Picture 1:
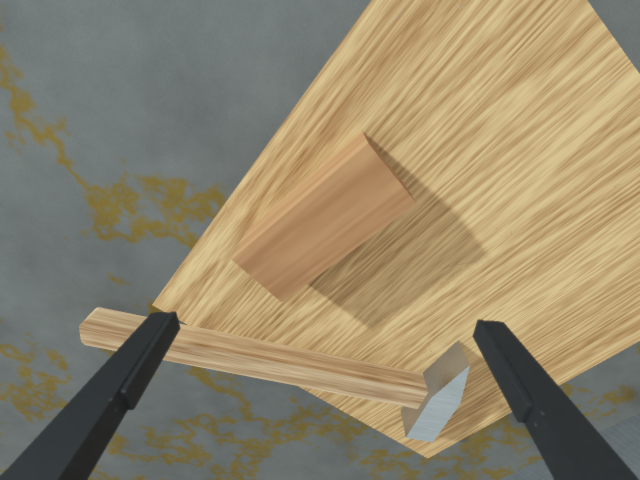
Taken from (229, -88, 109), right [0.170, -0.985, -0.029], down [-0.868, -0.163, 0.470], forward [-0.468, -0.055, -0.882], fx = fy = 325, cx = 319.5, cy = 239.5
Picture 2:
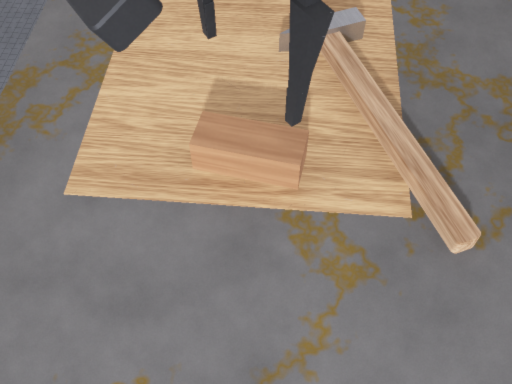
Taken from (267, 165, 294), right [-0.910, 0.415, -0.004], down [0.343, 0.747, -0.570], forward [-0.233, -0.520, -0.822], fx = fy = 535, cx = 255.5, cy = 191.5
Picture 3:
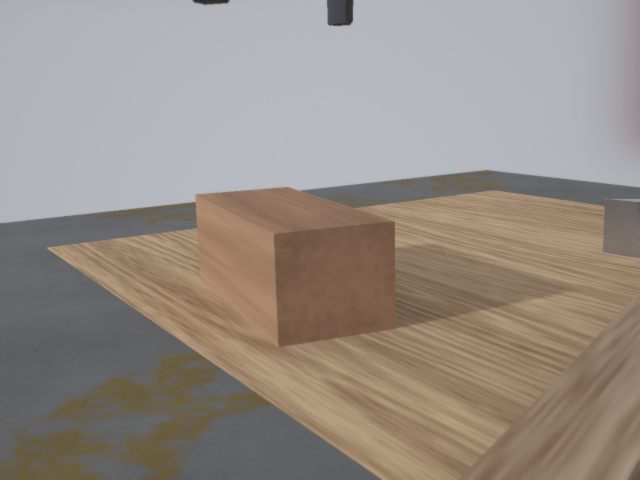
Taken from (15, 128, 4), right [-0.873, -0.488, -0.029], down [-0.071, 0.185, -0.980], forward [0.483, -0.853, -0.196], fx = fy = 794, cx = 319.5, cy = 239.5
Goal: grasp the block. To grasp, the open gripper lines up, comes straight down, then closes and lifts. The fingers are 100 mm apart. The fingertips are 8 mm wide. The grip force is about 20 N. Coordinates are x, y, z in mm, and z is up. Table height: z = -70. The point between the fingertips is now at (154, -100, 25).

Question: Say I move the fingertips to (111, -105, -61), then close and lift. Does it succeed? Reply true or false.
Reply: false

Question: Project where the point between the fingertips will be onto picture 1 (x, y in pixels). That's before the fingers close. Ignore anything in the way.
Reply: (321, 280)

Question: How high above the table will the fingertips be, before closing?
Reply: 9 mm

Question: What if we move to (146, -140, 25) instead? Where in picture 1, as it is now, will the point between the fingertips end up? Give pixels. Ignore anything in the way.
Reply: (430, 355)

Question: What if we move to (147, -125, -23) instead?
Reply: (373, 273)

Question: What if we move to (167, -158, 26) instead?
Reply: (507, 322)

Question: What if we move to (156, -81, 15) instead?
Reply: (274, 293)

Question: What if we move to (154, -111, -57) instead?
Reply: (346, 225)

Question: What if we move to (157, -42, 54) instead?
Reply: (92, 359)

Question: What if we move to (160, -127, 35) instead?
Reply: (415, 344)

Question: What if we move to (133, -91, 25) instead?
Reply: (288, 361)
